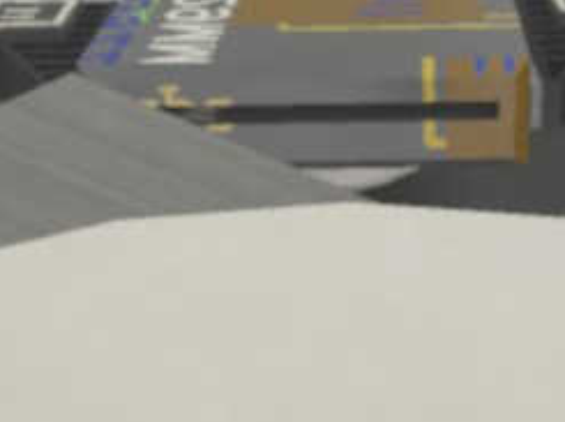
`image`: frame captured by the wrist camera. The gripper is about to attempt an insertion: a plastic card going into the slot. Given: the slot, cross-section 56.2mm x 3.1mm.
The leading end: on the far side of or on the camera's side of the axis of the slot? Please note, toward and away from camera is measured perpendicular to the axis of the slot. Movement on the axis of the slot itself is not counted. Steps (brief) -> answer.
Leading end at [271, 161], slot at [310, 113]
Gap along the axis ≈ 26.1 mm
Pushed straight in, it lands at [287, 90]
Its miss has a component of 18.8 px towards the camera
Scale that way ≈ 6.28 px/mm
Offset = 18.8 / 6.28 = 3.0 mm
So: Camera's side

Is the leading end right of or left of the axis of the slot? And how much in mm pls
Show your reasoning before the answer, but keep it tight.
Leading end at [271, 161], slot at [310, 113]
Gap along the axis ≈ 26.1 mm
Pushed straight in, it lands at [287, 90]
Its miss has a component of 27.3 px left
Scale that way ≈ 6.79 px/mm
Offset = 27.3 / 6.79 = 4.0 mm
So: Left, 4.0 mm

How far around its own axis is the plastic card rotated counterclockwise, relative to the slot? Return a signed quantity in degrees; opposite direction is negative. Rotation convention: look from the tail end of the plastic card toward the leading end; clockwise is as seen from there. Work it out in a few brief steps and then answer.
Across its leading end, its midline runs from [81, 80] to [451, 237]
Matched to the slot, that would run from [67, 171] to [468, 152]
So it's rolled about 26° clockwise
So: -26

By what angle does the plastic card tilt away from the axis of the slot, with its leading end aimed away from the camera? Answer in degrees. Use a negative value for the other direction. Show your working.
If it were straight, the plastic card would be seen about 24° from end-on
It's seen about 8° from end-on
Its tail end leans 24 - 8 = 16° towards the camera, so its leading end points away from the camera
So: 16

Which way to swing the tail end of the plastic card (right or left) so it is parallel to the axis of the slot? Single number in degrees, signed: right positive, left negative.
-2

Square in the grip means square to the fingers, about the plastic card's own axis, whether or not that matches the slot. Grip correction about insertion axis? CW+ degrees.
-25°

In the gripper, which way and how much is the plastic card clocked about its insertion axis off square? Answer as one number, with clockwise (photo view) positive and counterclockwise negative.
25°
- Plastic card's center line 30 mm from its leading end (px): [272, 201]
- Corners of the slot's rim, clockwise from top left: [120, 107], [499, 100], [499, 120], [122, 126]
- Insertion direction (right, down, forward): [-0.02, -0.43, 0.90]
